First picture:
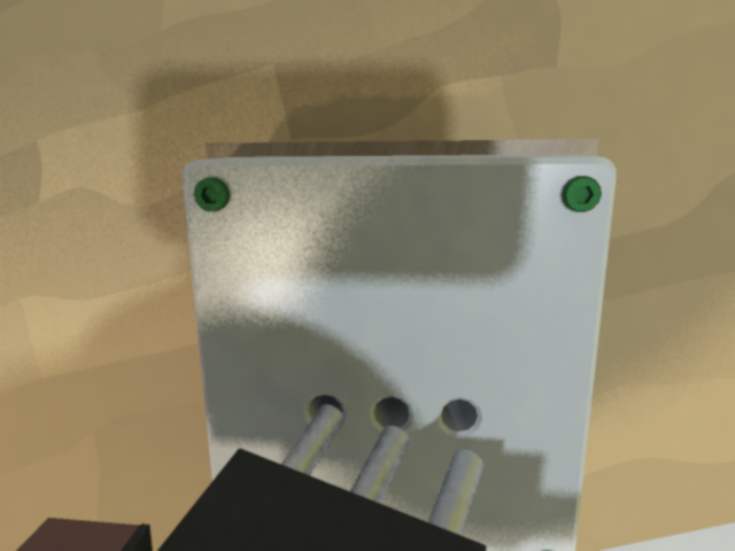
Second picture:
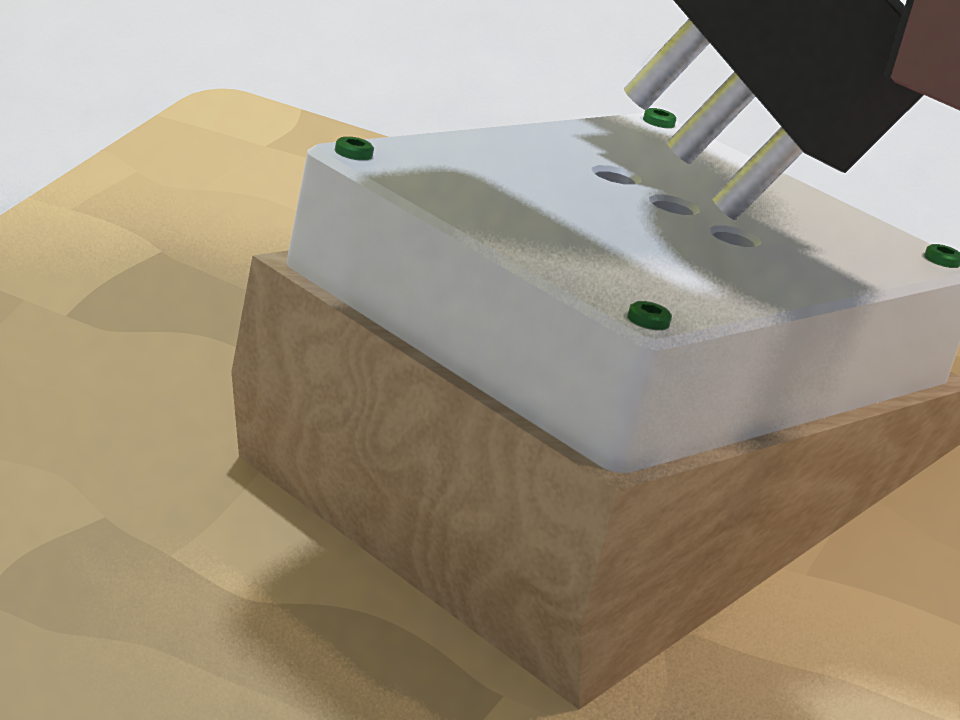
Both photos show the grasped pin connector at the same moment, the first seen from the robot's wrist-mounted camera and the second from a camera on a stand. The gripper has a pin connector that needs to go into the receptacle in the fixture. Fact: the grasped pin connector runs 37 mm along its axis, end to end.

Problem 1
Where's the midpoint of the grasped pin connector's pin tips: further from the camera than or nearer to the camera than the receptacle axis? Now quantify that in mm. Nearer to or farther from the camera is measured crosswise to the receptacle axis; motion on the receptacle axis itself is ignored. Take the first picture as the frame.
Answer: nearer, 0.8 mm
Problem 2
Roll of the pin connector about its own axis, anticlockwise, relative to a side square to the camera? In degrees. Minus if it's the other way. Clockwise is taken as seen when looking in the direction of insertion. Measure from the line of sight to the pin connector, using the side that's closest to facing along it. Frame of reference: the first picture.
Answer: 19
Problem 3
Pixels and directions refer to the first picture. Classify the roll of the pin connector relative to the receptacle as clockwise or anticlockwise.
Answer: clockwise
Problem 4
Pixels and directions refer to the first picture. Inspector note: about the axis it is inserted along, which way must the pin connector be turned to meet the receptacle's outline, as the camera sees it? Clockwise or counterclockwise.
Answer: counterclockwise
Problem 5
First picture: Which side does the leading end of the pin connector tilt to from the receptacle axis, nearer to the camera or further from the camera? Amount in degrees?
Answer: nearer, 21°
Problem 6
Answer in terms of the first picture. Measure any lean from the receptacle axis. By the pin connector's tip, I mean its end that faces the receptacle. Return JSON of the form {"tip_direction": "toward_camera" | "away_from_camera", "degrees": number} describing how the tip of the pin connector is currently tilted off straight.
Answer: {"tip_direction": "toward_camera", "degrees": 21}
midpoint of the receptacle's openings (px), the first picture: [391, 415]
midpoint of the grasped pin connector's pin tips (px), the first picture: [396, 436]
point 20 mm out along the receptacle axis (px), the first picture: [385, 488]
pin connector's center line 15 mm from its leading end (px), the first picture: [355, 516]
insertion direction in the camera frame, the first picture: [0.09, -0.25, 0.96]
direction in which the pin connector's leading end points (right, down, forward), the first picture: [0.43, -0.53, 0.73]
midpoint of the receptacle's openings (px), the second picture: [674, 204]
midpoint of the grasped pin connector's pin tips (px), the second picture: [678, 152]
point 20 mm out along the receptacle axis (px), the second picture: [708, 77]
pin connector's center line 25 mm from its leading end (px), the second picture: [798, 28]
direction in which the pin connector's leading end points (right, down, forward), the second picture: [-0.65, 0.68, 0.34]
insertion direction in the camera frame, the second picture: [-0.21, 0.89, 0.40]
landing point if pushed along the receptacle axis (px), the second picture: [665, 202]
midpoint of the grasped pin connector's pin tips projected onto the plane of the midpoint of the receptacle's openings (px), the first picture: [397, 411]
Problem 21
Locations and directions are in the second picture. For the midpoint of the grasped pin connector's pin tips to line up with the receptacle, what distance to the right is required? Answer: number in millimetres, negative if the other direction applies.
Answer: 1.3
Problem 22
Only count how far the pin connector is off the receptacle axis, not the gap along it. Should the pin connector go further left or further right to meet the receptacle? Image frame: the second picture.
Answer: right
